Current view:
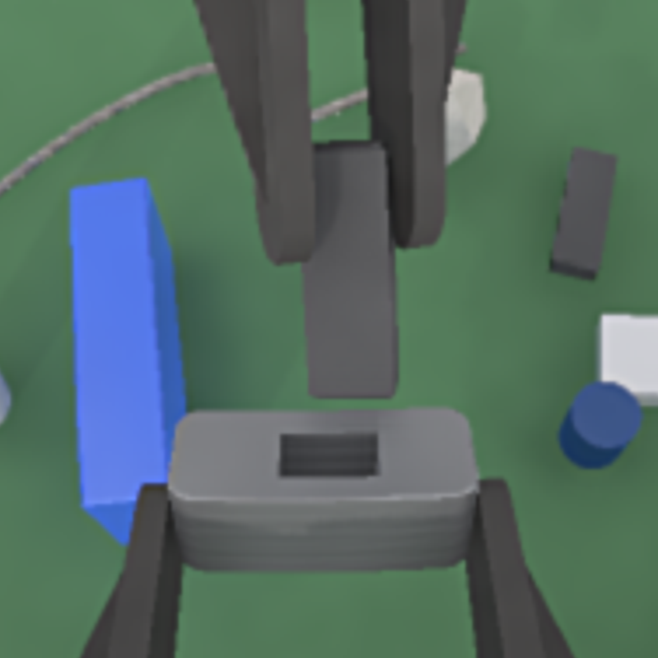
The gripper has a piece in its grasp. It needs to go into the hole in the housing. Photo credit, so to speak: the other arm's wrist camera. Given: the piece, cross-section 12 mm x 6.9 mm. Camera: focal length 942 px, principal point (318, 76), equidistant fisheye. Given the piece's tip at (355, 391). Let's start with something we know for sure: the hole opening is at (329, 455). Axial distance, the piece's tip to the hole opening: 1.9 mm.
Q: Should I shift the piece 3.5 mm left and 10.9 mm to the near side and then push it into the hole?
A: Not yet. Tilt the piece's rear end 3° right and 20° to the near side, pivoting on its tip. Turn it 11° counterclockwise, as seen from its rear end. Then make that move, and guide it straight in.
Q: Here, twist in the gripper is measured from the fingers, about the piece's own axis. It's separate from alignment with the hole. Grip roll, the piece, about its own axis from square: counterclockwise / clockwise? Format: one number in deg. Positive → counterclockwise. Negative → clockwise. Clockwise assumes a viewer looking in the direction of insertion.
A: -26
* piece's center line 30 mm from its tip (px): (345, 185)
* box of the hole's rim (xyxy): [278, 432, 381, 478]
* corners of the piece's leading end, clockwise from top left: (322, 384), (393, 385), (389, 399), (315, 398)
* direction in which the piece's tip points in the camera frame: [0.05, 1.00, 0.05]
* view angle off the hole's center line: 44°
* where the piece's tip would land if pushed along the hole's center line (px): (355, 401)
